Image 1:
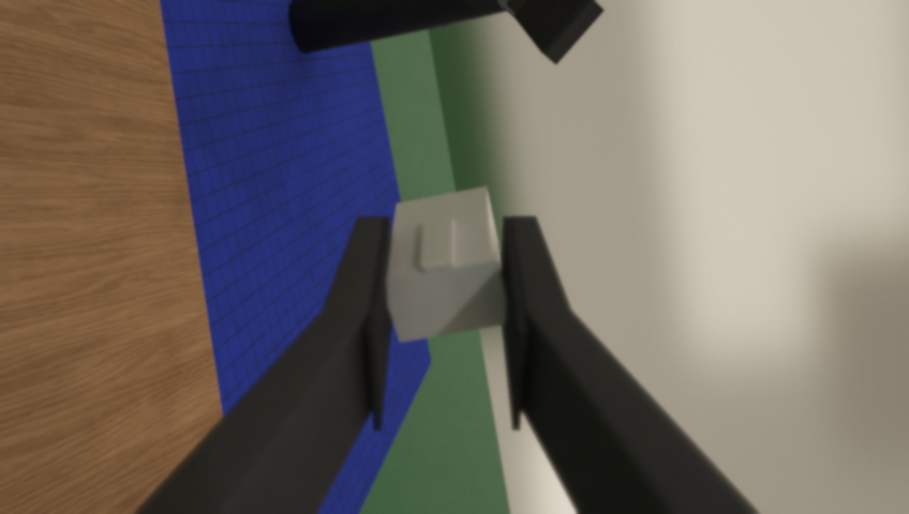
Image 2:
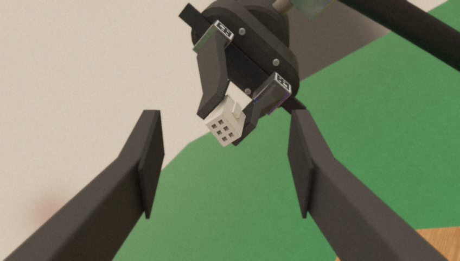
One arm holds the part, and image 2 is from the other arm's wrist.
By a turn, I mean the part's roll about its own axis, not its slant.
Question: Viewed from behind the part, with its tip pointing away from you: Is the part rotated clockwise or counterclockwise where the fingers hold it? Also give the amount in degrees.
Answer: 12 degrees counterclockwise
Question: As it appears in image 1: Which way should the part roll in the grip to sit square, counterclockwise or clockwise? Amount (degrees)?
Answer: 12 degrees clockwise
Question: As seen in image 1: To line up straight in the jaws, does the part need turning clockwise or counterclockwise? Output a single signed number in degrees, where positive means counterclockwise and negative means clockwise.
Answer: -12
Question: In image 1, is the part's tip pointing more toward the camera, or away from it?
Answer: away
